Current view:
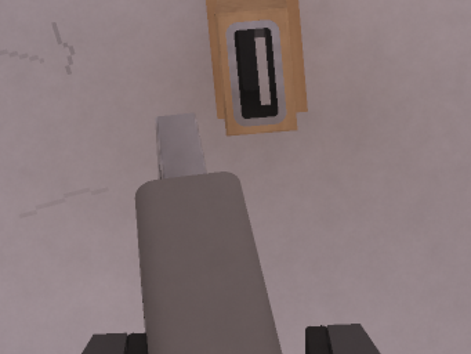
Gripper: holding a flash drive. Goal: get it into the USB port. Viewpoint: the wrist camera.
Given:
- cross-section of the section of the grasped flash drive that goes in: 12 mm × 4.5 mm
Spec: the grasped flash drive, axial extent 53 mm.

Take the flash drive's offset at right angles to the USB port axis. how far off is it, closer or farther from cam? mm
farther, 4.3 mm
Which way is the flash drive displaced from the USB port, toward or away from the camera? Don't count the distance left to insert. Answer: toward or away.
away
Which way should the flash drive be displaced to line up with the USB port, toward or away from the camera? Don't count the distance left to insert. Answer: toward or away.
toward
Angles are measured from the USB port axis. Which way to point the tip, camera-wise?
Away from the camera.
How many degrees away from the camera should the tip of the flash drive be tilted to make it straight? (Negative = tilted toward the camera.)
17°
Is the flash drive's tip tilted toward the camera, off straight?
Yes.
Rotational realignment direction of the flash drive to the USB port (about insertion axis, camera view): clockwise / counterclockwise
counterclockwise
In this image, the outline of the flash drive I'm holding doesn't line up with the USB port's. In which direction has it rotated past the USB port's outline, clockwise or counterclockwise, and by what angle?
Clockwise, 4°.
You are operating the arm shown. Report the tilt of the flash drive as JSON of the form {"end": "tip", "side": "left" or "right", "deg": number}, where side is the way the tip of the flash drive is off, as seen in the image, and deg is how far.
{"end": "tip", "side": "left", "deg": 13}
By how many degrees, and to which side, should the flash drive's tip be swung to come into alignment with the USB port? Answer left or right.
13 degrees, right
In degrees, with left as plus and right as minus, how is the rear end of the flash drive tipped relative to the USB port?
-13°
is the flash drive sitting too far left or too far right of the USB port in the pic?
too far left
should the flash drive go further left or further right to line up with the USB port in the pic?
further right
